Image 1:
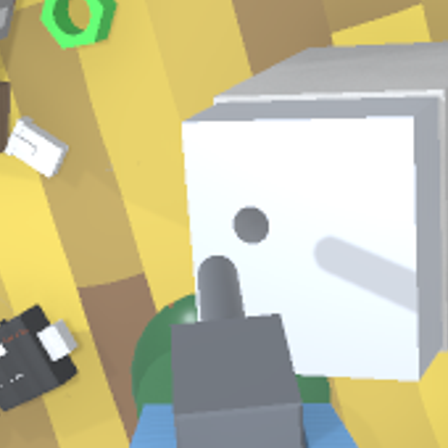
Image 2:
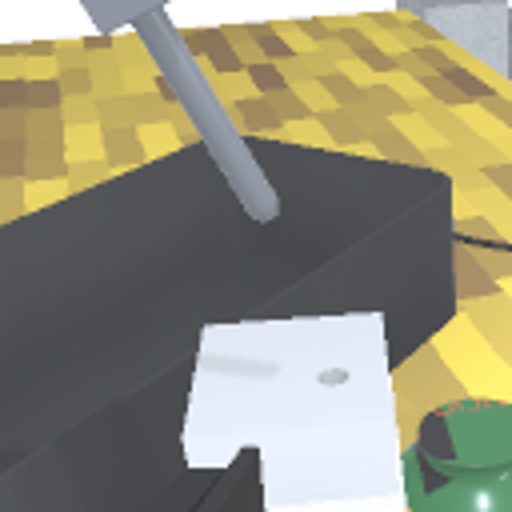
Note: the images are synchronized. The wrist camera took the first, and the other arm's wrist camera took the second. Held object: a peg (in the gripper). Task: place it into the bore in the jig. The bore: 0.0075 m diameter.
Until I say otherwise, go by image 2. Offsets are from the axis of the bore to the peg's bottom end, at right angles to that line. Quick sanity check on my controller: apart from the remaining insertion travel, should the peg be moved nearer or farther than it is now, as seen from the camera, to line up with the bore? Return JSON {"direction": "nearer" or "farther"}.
{"direction": "farther"}
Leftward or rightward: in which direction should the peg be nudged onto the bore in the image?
Rightward
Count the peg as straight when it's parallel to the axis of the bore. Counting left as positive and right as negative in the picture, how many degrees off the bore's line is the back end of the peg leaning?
23°
